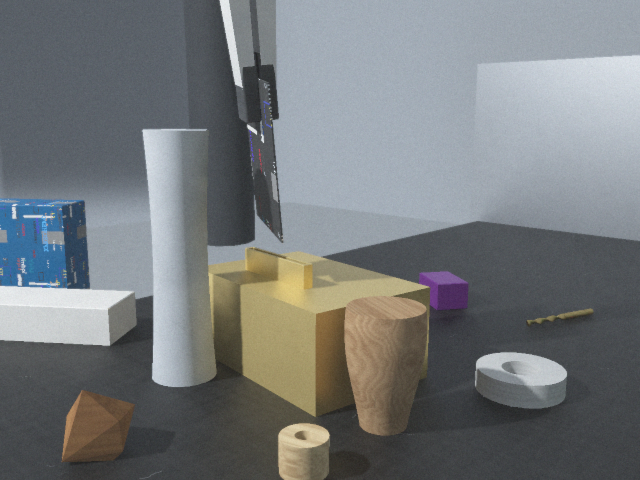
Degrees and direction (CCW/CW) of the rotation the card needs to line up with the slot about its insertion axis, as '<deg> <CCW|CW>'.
19 CCW
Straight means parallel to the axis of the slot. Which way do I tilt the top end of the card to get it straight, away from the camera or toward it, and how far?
Away from the camera, 10 degrees
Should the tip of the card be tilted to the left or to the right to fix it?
The tip should be tilted to the left.
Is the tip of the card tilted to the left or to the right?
The tip is tilted to the right.
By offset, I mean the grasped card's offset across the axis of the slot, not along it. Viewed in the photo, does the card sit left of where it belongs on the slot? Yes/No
Yes
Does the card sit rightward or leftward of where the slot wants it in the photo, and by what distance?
Leftward, 4 mm
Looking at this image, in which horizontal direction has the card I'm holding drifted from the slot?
To the left.
